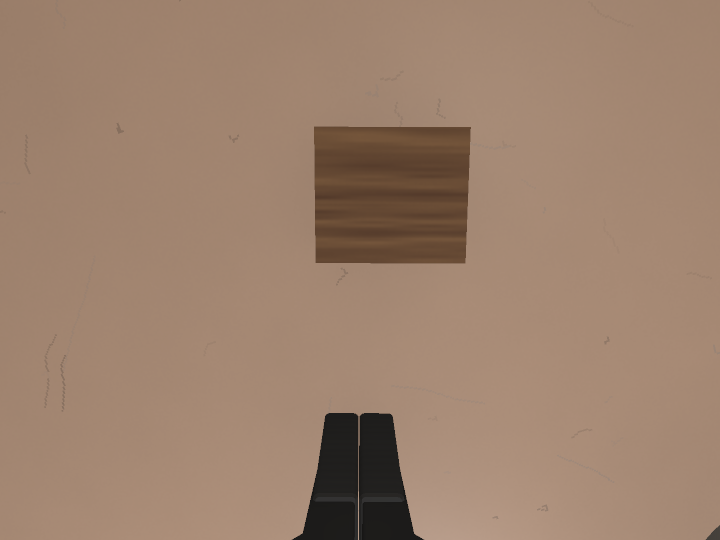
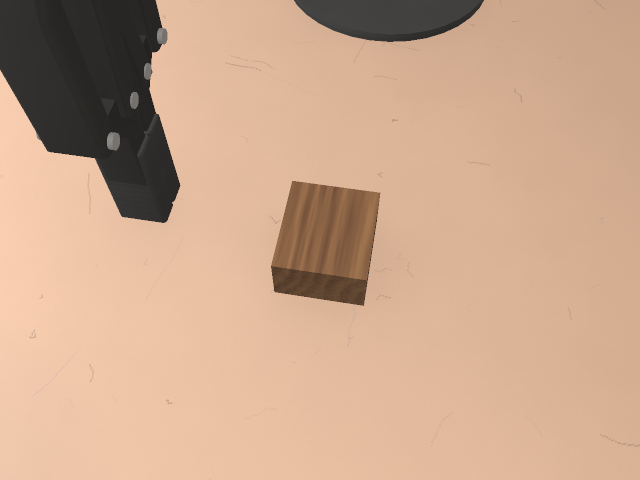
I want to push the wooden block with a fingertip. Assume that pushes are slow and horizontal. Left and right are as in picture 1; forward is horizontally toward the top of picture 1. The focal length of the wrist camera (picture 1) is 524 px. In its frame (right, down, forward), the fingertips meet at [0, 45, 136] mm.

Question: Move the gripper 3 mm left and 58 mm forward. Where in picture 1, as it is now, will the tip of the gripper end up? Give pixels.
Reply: [346, 219]

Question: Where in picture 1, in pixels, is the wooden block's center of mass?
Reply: [389, 195]

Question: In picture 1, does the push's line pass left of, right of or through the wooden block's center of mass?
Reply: Left of it

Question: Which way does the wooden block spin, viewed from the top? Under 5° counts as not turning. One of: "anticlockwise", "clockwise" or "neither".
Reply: clockwise
